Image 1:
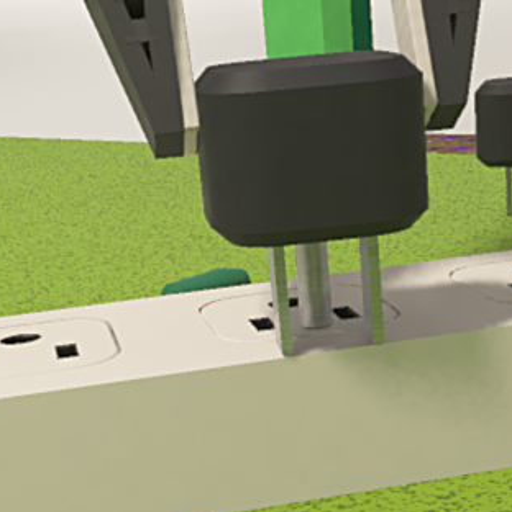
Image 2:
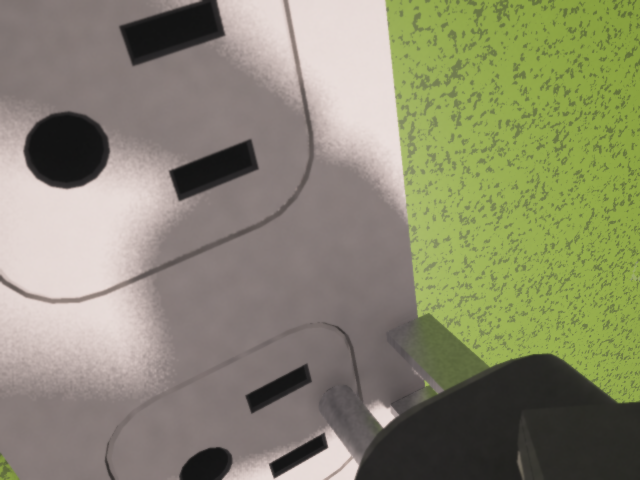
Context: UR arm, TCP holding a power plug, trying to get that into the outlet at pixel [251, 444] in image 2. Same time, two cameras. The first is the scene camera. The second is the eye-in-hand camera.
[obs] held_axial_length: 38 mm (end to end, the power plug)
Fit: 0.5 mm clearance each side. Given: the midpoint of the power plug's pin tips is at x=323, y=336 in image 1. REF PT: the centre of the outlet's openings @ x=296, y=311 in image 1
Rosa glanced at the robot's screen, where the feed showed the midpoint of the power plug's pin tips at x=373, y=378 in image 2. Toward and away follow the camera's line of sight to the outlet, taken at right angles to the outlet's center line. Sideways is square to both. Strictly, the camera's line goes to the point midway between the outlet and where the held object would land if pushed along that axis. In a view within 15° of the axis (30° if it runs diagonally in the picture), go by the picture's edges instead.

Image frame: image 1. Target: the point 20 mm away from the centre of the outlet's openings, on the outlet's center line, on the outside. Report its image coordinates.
x=285, y=181

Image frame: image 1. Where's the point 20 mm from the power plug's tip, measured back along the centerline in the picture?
x=312, y=195

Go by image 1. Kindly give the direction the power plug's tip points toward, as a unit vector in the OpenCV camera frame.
[0.08, 0.94, 0.34]

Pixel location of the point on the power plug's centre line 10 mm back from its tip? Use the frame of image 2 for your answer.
x=420, y=431

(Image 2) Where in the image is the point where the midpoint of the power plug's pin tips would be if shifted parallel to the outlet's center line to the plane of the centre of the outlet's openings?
x=373, y=377

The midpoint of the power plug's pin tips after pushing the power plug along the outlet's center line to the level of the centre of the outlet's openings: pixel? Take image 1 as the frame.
x=323, y=337

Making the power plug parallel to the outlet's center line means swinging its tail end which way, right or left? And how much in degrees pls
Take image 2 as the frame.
0.0°

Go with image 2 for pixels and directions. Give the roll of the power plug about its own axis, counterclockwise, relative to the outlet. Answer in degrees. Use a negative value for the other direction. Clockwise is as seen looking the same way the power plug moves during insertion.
-4.6

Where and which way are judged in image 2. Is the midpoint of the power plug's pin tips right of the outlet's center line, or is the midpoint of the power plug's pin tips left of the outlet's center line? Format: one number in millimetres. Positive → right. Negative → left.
16.6

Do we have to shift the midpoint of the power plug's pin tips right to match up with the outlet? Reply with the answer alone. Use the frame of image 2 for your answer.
no
